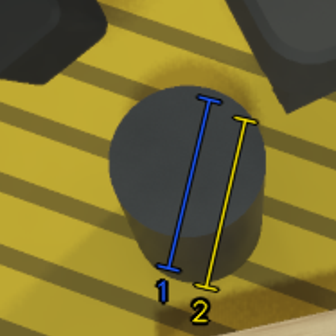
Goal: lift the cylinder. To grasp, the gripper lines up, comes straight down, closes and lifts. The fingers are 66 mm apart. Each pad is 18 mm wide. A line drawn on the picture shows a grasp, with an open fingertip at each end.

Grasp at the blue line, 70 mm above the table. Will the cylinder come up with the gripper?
Yes
